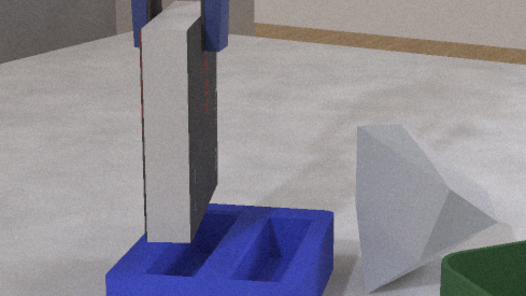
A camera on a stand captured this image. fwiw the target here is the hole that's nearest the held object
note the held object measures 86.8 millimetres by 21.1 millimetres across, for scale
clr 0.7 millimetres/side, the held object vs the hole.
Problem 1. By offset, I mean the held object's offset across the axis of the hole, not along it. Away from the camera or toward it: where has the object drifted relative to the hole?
Away from it
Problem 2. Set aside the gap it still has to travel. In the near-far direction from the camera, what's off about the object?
It's too far from the camera.
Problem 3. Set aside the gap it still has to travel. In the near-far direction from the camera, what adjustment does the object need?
Move it nearer the camera.
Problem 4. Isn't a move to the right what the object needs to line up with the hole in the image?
Yes
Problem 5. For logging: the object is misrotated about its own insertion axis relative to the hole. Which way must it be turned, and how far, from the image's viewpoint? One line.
clockwise 7.1 degrees
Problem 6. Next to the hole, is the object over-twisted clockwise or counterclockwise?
counterclockwise
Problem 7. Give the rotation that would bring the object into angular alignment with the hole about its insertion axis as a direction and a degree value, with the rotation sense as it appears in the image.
clockwise 7.1 deg
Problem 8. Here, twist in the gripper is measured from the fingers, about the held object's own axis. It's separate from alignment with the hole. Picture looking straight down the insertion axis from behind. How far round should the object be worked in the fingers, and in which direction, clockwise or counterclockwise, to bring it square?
7.1° clockwise
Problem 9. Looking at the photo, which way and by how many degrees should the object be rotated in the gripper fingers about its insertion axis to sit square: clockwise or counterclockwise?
clockwise, 7.1°
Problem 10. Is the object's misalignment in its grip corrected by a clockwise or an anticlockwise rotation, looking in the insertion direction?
Clockwise
